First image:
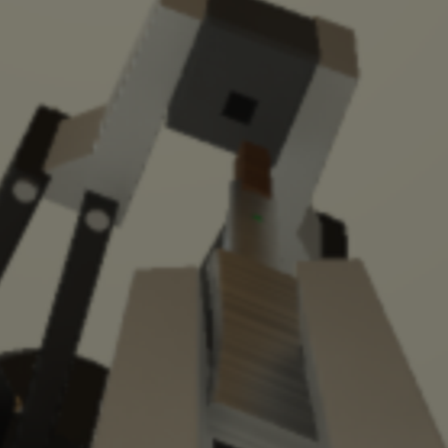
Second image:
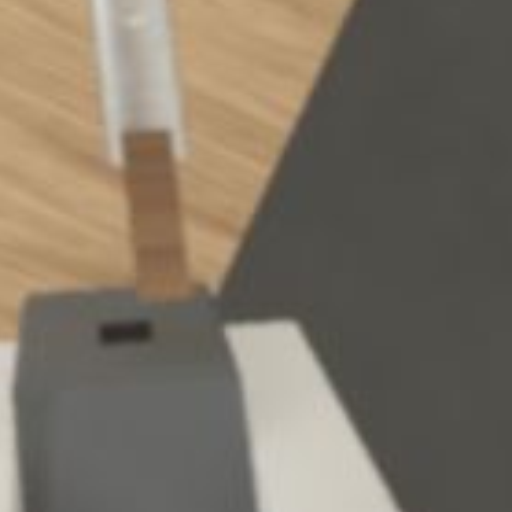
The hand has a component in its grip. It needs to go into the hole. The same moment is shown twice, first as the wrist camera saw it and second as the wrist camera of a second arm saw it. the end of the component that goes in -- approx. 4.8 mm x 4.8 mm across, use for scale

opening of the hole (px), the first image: [239, 108]
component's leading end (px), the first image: [251, 156]
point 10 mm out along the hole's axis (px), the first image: [238, 138]
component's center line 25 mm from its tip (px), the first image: [254, 240]
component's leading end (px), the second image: [163, 292]
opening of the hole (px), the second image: [125, 332]
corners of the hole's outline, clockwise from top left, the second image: [98, 324], [150, 320], [154, 340], [99, 344]
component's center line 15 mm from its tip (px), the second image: [143, 125]
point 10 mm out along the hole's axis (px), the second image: [113, 225]
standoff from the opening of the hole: 5.1 mm
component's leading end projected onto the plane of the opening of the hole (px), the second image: [170, 350]
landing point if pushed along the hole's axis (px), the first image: [251, 140]

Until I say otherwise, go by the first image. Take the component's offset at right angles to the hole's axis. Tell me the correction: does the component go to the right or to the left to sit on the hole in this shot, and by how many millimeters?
To the left, 2.1 millimeters

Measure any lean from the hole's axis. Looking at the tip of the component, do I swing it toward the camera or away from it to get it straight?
Toward

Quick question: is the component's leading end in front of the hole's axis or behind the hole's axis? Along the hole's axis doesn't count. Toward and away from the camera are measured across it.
behind

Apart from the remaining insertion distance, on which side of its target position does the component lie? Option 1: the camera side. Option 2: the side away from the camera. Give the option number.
2

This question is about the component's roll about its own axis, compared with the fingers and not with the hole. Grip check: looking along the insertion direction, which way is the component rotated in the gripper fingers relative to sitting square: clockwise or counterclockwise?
Clockwise

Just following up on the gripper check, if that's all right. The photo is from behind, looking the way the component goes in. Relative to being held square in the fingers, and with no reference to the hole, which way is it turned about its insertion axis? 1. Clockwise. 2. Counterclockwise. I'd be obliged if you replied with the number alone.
1

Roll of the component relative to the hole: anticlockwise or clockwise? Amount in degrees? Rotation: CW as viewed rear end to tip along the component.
Hard to tell from this view: probably between 18° clockwise and 13° anticlockwise. I'd look again from closer, or from another side.

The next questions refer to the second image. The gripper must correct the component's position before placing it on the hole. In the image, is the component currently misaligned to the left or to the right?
To the right

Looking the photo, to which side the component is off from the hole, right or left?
Right
